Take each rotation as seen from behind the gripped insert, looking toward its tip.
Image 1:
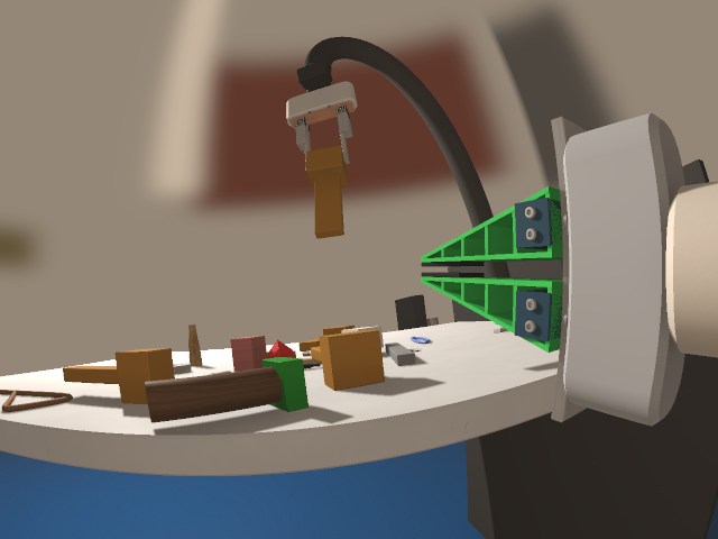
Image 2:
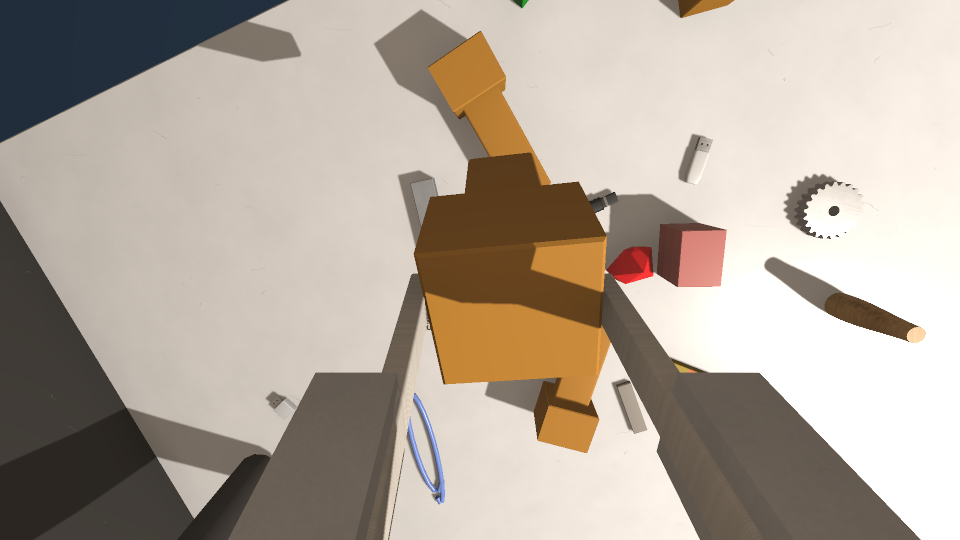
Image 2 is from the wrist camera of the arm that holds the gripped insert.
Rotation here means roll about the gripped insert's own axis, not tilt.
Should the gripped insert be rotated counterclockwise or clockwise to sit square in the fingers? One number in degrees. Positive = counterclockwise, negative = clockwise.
-7.0
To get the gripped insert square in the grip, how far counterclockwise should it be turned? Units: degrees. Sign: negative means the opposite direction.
-7.0
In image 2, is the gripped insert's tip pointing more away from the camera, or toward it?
away
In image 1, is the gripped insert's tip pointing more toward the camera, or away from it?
toward
